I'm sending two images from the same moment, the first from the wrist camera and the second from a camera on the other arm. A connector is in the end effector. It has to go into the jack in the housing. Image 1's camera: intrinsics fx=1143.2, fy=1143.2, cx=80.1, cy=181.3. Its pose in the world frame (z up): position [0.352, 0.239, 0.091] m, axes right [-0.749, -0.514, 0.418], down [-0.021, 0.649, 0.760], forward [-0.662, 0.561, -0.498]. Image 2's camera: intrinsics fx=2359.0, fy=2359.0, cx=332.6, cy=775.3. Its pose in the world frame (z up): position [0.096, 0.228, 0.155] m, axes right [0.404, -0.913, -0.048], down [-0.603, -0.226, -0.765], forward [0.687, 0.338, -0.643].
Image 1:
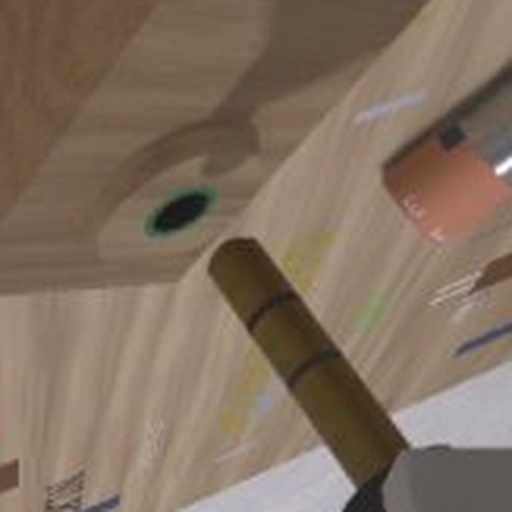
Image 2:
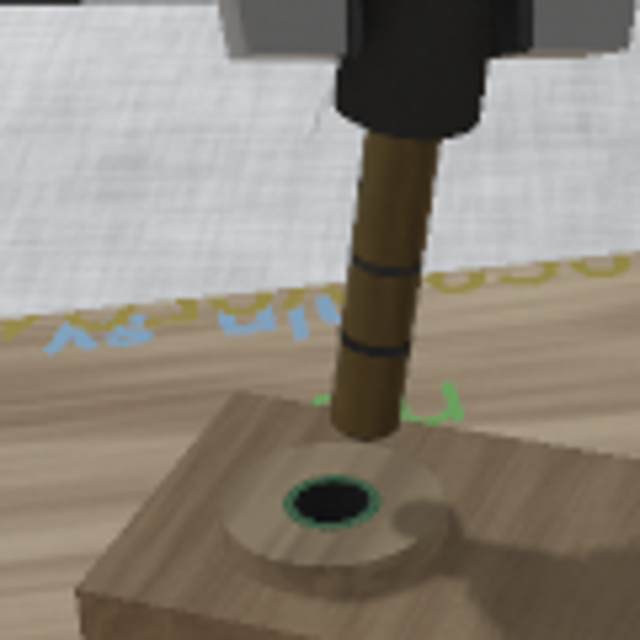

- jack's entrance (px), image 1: (180, 212)
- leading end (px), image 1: (229, 252)
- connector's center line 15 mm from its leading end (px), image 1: (306, 359)
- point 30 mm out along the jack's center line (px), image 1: (322, 448)
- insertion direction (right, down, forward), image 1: [-0.42, -0.76, 0.50]
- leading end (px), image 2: (363, 428)
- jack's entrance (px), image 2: (332, 502)
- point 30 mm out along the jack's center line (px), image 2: (314, 200)
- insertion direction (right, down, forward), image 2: [0.05, 0.76, 0.64]
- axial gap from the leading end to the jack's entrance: 8.1 mm
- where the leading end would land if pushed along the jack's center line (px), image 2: (366, 505)
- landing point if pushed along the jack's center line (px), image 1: (193, 193)
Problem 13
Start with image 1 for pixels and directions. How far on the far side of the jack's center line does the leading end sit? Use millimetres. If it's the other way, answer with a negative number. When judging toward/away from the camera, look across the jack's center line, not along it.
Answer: -2.4
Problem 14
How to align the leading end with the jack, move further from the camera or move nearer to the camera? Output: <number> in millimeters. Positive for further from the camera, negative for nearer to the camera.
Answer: +2.4
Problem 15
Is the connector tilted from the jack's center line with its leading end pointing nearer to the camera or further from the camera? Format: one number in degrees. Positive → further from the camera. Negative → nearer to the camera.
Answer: +8
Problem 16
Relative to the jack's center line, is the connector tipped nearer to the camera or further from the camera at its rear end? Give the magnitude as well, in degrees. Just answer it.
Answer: 8° nearer
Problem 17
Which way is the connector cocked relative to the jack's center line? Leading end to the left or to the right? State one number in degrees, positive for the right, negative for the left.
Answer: -4
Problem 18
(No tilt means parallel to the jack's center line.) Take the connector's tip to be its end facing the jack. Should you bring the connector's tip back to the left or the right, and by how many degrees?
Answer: The right, 4°
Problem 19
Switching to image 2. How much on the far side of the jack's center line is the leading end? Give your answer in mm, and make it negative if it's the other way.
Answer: -0.8
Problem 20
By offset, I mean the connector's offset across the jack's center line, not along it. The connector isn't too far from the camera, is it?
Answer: No, it isn't.
